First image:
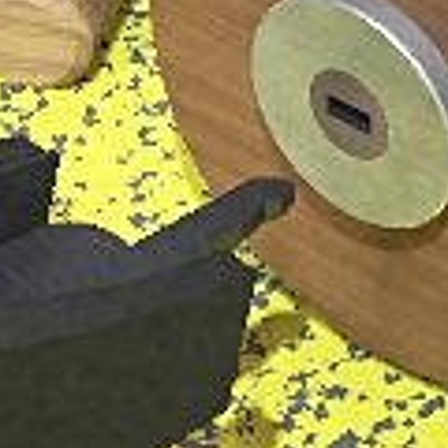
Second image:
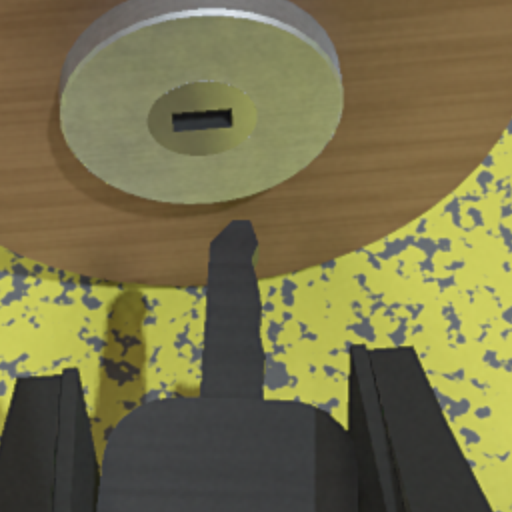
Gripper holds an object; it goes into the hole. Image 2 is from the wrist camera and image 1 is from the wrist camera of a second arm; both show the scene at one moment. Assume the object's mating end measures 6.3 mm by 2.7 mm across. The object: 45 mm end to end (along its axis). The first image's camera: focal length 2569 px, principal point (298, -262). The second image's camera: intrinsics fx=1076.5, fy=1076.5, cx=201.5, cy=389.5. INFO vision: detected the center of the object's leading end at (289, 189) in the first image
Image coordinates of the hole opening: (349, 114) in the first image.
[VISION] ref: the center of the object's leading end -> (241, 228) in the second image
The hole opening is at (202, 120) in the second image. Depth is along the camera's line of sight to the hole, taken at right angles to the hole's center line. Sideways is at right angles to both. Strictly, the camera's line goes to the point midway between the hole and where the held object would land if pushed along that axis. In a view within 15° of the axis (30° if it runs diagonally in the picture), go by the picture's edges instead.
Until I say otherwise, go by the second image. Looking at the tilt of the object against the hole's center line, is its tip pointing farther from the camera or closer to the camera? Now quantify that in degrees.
Farther, 4°
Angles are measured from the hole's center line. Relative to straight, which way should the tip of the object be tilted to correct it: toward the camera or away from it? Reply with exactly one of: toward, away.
toward
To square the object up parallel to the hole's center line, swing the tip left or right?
Left
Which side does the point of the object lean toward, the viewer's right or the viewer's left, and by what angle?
The viewer's right, 7°
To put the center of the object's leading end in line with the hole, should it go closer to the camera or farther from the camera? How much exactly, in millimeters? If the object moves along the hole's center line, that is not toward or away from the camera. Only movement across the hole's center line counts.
Closer, 0.3 mm
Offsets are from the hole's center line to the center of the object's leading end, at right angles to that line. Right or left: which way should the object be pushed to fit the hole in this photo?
It should be pushed to the left.
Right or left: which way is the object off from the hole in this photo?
It's off to the right.
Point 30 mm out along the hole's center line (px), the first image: (180, 245)
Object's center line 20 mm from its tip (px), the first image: (157, 263)
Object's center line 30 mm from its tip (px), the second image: (228, 488)
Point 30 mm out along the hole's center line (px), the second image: (222, 356)
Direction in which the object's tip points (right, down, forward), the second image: [0.06, -0.87, 0.50]
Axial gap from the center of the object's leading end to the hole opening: 14.8 mm
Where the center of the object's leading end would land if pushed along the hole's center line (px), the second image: (230, 118)
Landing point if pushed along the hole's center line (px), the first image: (369, 126)
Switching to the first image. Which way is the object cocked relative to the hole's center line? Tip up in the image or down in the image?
Down
